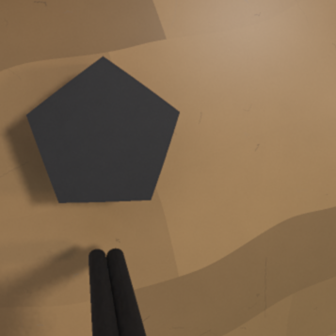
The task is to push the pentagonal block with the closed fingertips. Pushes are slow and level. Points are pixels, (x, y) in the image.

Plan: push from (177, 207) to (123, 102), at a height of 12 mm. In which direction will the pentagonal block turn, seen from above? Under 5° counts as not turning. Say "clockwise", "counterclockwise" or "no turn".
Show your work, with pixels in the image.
In the image, it goes mostly up.
The center of mass is at (102, 135).
The push's line passes right of the center of mass.
Pushing up, right of the center of mass, turns it counterclockwise.
Answer: counterclockwise
